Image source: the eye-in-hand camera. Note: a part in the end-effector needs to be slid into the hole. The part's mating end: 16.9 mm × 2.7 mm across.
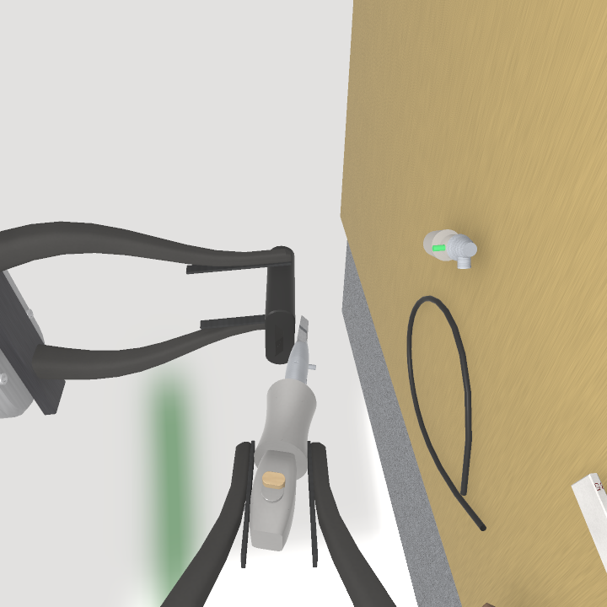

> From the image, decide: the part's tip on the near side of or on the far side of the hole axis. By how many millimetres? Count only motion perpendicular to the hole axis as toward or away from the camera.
7 mm to the near side
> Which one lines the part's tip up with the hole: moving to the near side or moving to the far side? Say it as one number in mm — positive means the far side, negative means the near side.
7
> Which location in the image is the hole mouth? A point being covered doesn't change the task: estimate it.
(279, 341)
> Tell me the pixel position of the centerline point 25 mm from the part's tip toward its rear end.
(294, 386)
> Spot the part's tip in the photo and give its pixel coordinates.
(304, 329)
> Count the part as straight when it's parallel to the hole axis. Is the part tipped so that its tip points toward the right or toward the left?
Its tip points toward the right.
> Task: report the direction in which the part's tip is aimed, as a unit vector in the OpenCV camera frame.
[0.13, -0.74, 0.66]
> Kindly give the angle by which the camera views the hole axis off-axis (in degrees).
47
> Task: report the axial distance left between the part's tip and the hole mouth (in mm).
1
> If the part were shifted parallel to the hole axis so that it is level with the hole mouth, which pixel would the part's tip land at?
(304, 327)
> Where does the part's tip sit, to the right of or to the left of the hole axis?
Right
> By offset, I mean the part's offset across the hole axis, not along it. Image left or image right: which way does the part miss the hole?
Image right
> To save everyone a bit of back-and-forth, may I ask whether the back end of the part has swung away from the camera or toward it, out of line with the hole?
Away
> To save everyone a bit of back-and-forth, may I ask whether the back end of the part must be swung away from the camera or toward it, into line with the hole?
Toward
